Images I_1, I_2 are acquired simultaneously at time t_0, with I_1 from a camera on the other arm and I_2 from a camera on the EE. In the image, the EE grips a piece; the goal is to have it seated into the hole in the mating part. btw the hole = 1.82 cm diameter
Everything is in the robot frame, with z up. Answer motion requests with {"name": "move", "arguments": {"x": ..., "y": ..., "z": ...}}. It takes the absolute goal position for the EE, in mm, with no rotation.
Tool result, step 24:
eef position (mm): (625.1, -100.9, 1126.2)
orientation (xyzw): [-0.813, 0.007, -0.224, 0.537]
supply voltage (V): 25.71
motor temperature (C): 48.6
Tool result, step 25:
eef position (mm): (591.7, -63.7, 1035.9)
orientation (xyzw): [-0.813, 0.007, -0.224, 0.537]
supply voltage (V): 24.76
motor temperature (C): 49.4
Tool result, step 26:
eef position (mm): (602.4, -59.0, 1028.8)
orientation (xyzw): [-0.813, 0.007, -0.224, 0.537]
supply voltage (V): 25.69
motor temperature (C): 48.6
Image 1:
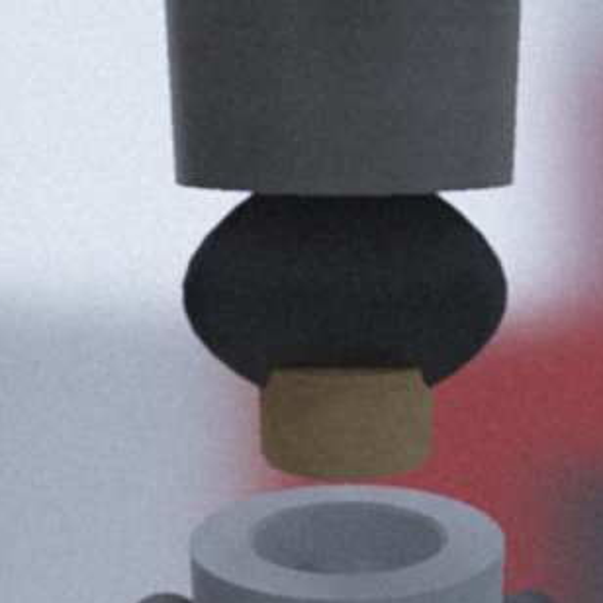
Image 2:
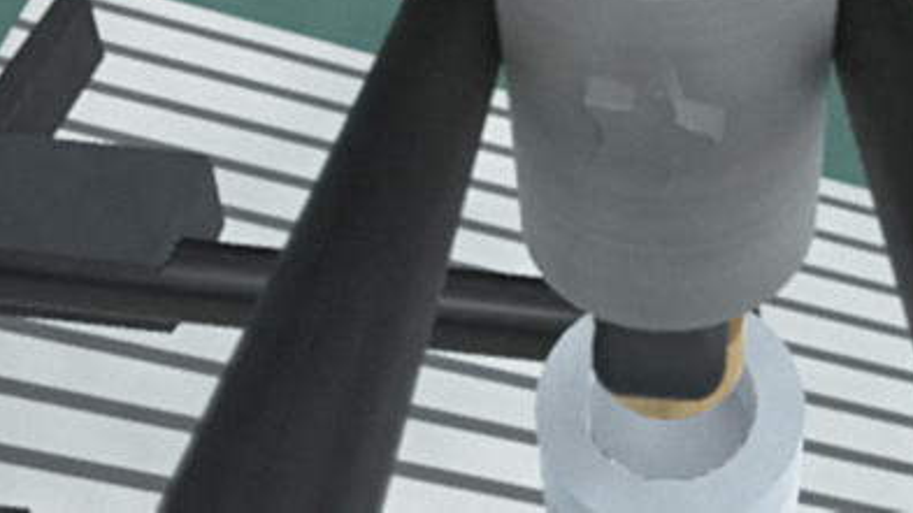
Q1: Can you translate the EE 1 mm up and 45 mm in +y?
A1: {"name": "move", "arguments": {"x": 602.4, "y": -14.0, "z": 1029.8}}
